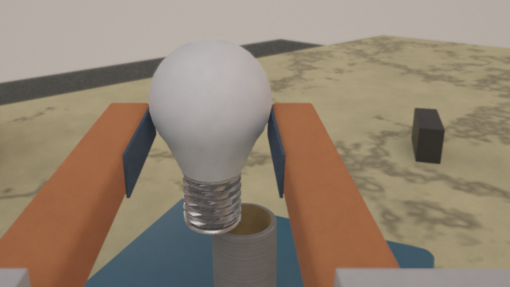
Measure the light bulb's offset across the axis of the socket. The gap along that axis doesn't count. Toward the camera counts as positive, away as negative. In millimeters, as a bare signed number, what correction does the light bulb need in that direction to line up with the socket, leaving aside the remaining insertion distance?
-8
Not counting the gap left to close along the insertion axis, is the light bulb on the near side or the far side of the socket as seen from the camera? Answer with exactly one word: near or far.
near
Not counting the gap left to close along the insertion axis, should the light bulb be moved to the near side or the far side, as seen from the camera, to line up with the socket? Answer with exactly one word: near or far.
far
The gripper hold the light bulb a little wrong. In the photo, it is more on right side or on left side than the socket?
Left side
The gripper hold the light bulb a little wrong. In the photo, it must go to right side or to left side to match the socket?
Right side
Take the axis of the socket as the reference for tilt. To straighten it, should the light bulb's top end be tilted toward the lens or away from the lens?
Away from the lens, 2 degrees.
